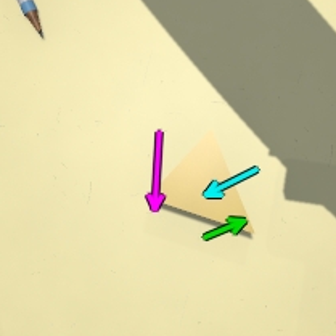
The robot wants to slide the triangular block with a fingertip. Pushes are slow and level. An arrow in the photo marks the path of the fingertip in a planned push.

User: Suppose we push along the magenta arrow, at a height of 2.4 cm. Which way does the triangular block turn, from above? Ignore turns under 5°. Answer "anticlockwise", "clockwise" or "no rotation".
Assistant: anticlockwise
